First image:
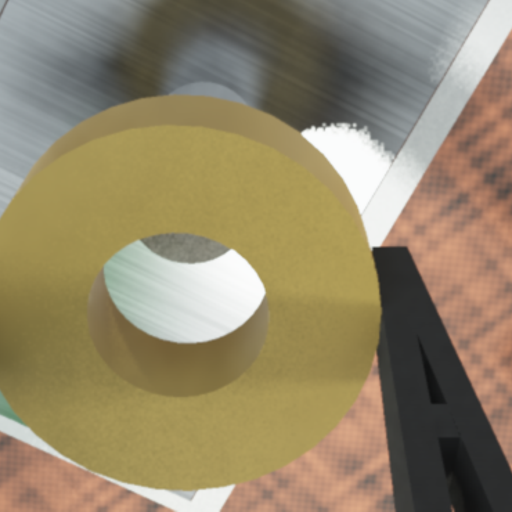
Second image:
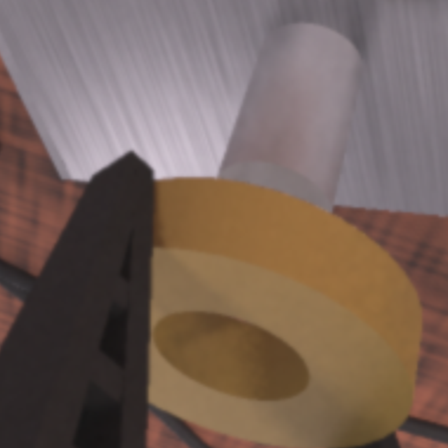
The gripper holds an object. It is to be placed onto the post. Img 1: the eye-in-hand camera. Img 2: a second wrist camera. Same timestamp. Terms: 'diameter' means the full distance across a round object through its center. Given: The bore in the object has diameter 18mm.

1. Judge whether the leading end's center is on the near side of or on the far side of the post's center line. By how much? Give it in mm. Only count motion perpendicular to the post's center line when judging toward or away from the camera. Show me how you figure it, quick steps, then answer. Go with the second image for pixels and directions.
The second image: leading end at [250, 284], post at [272, 200]
The first image: leading end at [186, 268], post at [189, 206]
Let g be the gap along the axis, d the offset away from the second image's camera, and s the offset to the right in the second image
s ≈ 0.2 mm
In the second image it looks 9.8 mm out along the axis: 0.83 g + 0.56 d = 9.8
In the first image it looks 6.5 mm out along the axis: 0.45 g - 0.54 d + 0.71 s = 6.5
Solving: g = 12.6 mm, d = -1.2 mm
Answer: Near side, 1.2 mm

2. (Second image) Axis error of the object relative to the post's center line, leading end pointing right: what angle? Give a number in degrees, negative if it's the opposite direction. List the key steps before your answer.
Leading end at [250, 284]
10 mm back along its center line: [227, 366]
If it were straight, that would be at [227, 366]
The difference has a component of 0.1 px left
At about 9.2 px/mm, that's 0.1 / 9.2 = 0.0 mm
Its back end leans asin(0.0 / 10) = 0° that way
Answer: 0
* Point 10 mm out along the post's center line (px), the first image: [181, 247]
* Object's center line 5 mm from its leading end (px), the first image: [181, 294]
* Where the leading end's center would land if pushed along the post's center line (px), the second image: [275, 195]
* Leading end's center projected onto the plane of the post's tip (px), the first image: [195, 214]

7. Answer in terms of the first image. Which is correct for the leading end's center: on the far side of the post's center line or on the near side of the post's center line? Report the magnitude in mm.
Far side, 0.9 mm

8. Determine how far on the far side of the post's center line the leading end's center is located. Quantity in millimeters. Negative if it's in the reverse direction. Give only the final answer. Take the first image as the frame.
0.9
